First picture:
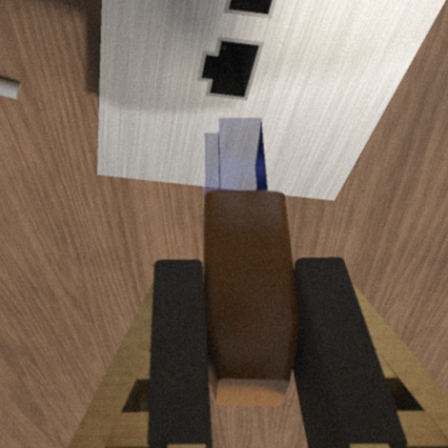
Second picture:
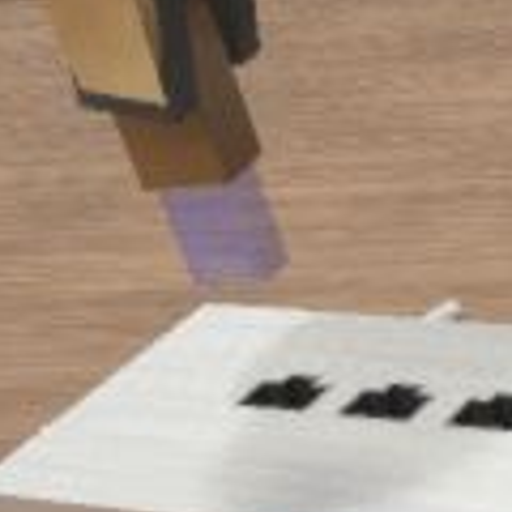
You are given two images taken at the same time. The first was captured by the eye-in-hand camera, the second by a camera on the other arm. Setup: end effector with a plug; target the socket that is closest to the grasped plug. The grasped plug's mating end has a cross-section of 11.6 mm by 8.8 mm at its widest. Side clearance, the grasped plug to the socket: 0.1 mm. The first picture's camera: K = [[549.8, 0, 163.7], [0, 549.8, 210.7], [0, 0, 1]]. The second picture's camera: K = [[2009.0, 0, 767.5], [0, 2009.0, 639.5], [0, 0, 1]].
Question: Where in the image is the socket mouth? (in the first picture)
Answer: (233, 70)
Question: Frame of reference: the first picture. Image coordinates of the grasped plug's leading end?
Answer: (237, 142)
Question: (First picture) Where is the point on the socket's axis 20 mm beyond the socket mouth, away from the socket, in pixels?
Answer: (237, 145)
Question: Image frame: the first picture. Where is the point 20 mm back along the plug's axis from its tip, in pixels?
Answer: (243, 245)
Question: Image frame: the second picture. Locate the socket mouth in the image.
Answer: (283, 395)
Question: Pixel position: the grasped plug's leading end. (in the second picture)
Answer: (243, 274)
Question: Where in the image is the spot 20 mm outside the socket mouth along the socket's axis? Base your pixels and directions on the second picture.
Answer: (241, 269)
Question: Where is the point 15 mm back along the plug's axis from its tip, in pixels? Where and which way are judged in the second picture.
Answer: (204, 173)
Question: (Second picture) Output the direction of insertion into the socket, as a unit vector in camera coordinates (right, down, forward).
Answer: [0.15, 0.80, 0.58]
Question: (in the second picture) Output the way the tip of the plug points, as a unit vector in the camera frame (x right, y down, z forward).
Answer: [0.20, 0.80, 0.56]
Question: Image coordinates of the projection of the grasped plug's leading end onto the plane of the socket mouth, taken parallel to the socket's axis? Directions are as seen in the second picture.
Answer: (283, 395)
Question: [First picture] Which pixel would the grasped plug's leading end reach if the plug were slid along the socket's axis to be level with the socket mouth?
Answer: (233, 69)
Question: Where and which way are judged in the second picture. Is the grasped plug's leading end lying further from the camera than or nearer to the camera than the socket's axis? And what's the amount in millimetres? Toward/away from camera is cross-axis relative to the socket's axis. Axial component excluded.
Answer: 0.0 mm
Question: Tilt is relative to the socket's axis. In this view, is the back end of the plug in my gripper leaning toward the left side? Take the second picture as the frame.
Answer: Yes
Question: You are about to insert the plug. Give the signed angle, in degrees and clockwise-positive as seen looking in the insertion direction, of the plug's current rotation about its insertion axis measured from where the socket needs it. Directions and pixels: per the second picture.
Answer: -9°
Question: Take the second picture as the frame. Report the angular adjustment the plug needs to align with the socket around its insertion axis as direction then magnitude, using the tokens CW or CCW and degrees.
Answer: CW 9
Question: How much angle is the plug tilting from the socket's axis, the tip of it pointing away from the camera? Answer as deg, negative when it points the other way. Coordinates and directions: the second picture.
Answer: -2
